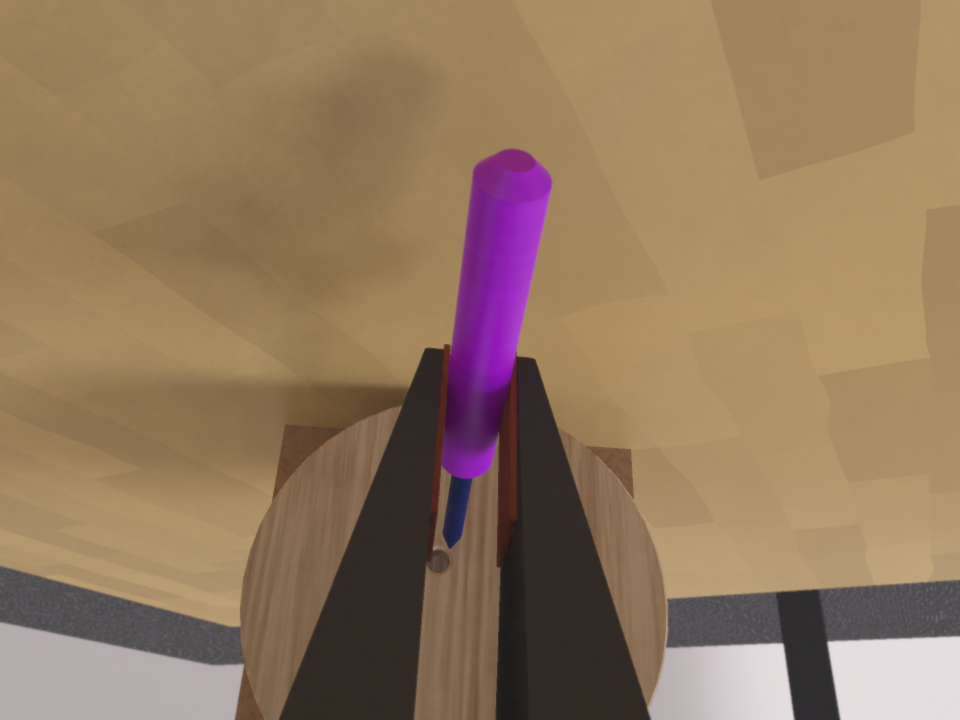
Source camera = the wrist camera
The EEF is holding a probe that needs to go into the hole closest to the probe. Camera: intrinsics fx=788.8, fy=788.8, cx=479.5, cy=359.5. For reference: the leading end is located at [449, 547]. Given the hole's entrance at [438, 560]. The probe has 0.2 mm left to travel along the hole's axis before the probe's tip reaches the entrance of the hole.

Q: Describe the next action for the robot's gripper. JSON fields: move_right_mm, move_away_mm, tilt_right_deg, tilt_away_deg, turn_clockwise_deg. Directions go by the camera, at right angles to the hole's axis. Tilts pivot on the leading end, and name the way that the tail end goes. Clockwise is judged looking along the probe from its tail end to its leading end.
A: {"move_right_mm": -1.4, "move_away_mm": -2.3, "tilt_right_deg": 1, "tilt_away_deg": -13, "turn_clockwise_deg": 0}
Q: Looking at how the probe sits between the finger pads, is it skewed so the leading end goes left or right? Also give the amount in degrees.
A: 0 degrees
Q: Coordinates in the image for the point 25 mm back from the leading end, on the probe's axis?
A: [464, 459]
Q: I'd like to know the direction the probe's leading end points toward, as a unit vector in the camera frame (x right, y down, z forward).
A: [-0.11, 0.66, 0.74]
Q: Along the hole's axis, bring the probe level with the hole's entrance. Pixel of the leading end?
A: [449, 548]
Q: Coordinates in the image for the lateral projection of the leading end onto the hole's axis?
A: [438, 560]
